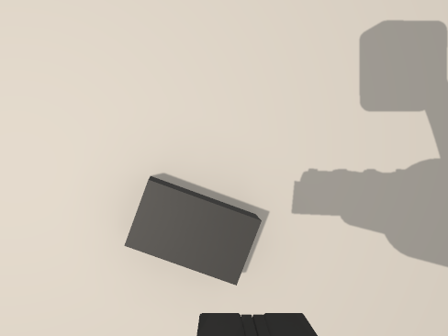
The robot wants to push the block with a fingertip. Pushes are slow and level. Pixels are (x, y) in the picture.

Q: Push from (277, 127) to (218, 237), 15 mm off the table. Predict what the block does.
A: It slides, and turns clockwise by about 30° (seen from above).
